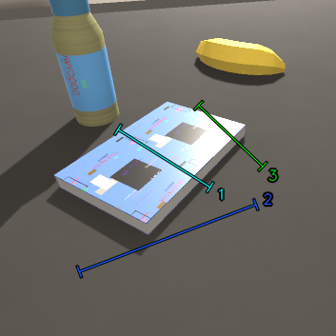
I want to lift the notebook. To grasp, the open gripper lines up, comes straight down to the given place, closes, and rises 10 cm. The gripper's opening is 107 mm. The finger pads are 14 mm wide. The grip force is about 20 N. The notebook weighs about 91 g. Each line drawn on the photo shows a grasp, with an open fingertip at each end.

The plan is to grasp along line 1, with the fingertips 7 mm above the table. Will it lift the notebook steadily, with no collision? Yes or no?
Yes
